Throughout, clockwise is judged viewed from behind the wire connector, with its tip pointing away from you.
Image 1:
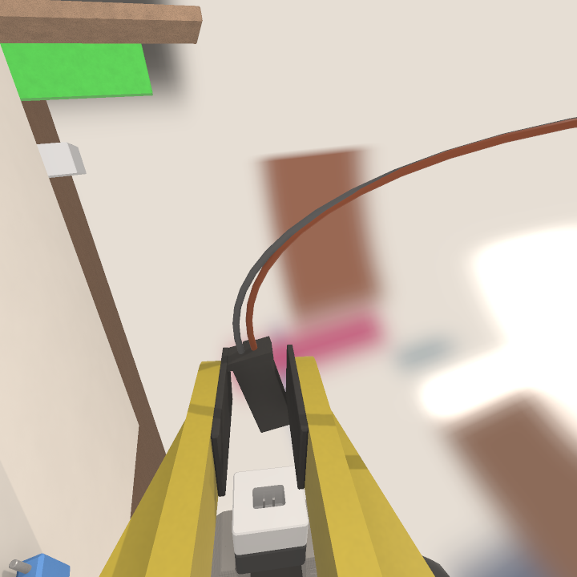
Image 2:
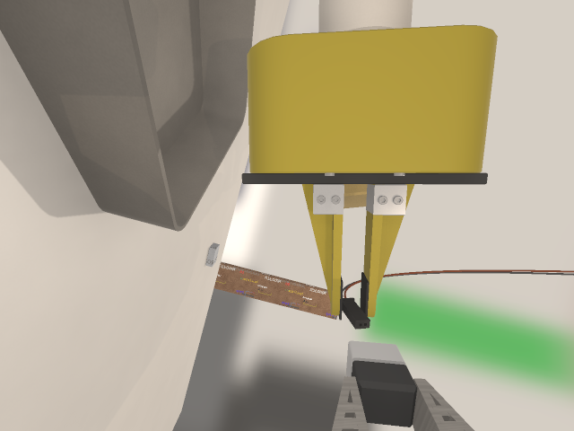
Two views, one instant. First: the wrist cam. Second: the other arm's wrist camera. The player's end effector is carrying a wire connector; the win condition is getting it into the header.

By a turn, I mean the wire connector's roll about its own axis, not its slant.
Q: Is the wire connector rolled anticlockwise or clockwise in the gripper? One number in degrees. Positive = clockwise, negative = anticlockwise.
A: -2
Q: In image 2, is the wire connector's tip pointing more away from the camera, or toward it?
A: Toward
